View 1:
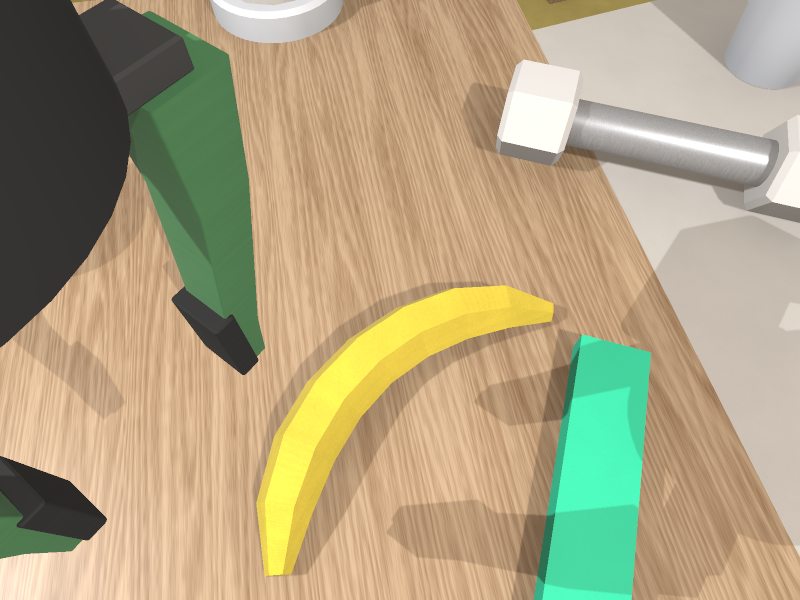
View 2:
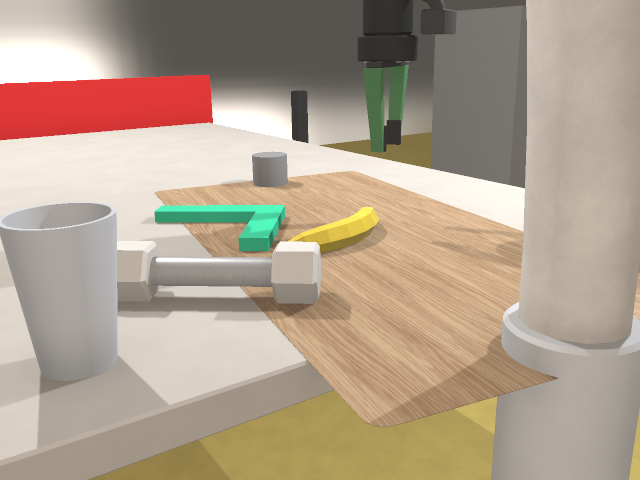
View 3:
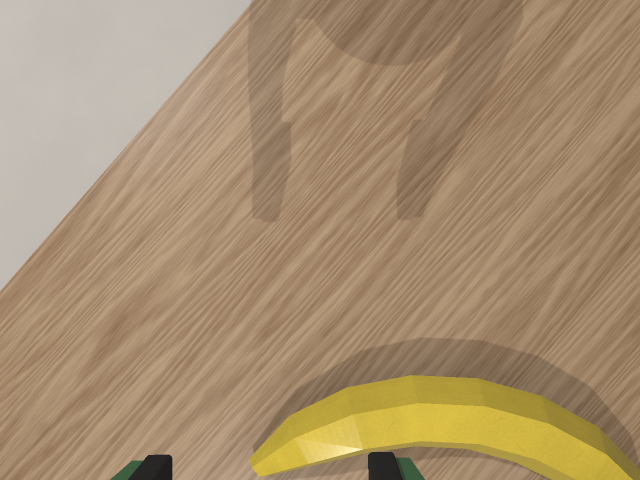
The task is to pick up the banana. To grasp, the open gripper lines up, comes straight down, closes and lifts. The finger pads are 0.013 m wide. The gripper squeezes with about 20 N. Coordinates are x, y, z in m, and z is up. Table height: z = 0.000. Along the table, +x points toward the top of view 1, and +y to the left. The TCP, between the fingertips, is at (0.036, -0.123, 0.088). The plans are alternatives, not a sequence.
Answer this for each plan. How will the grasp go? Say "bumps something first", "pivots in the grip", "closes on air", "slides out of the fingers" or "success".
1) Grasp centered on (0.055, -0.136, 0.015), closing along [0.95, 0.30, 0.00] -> bumps something first
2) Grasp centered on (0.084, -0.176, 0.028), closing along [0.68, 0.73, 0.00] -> closes on air
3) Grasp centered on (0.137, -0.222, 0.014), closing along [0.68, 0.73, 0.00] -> bumps something first
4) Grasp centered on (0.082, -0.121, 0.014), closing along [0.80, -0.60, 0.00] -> closes on air
